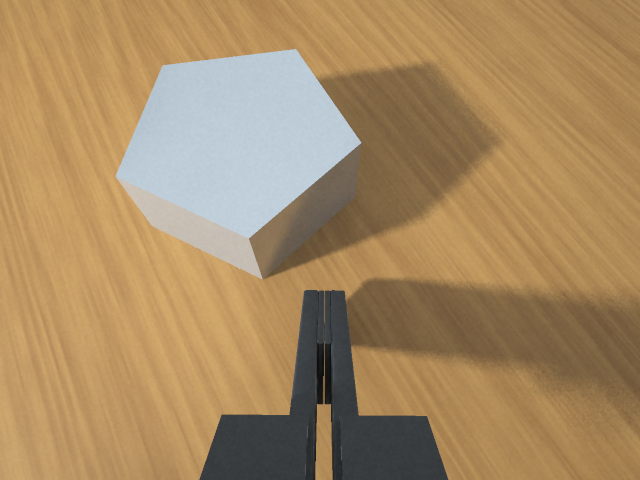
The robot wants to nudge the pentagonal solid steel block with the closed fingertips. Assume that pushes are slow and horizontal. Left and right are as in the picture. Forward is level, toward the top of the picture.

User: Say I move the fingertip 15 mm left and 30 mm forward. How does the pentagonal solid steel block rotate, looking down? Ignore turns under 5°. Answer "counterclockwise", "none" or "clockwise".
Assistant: none

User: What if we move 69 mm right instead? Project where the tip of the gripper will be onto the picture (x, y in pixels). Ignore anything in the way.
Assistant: (556, 316)
